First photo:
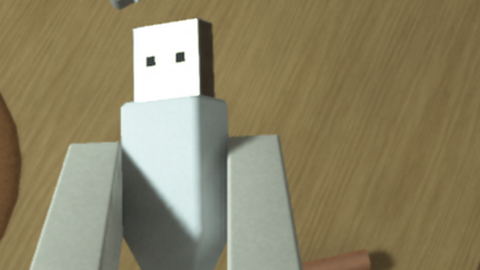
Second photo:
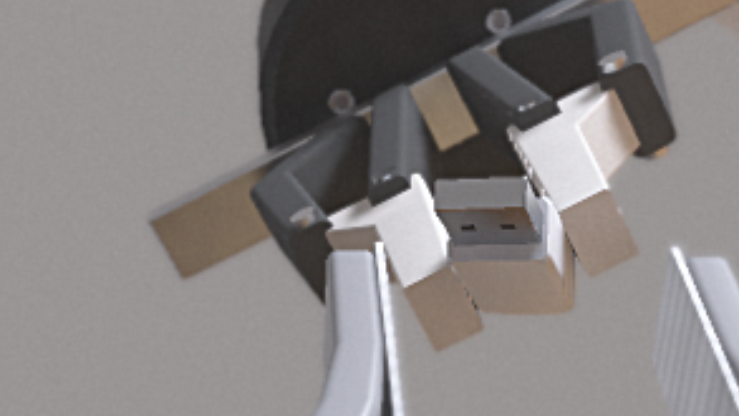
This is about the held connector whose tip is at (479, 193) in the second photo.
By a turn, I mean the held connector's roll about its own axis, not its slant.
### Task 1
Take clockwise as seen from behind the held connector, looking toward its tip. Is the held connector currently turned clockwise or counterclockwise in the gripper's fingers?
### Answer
Counterclockwise
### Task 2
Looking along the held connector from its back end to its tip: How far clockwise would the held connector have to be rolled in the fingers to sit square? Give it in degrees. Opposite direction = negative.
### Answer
27
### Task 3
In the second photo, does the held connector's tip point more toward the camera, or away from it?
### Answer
Toward
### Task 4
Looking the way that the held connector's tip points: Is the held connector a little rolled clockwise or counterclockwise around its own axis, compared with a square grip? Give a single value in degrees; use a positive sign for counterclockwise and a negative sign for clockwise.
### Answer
27
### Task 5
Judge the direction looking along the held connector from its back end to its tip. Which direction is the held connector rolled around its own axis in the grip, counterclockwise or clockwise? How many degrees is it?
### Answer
27 degrees counterclockwise
